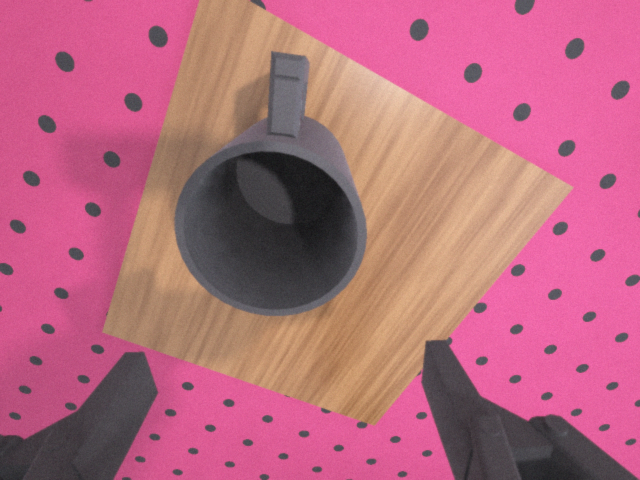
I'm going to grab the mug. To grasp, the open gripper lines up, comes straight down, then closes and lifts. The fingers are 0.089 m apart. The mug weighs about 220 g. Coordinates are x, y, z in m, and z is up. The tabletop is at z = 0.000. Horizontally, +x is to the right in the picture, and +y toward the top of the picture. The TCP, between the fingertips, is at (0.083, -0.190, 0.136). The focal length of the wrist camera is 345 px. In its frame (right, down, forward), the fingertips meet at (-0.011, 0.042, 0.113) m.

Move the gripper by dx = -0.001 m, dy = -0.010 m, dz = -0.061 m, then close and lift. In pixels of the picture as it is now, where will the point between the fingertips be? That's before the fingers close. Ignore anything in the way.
(296, 290)

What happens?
It slips out as the fingers close.

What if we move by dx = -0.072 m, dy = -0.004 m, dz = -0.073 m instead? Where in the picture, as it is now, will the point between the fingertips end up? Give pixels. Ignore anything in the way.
(160, 268)

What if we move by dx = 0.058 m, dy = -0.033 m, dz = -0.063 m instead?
(407, 323)

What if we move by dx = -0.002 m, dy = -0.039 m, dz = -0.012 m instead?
(287, 416)

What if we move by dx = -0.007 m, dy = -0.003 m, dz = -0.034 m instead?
(276, 311)

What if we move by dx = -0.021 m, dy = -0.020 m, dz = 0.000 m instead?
(228, 410)

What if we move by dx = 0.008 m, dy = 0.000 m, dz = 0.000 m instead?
(311, 367)

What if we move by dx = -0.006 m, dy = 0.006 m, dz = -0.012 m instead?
(272, 329)
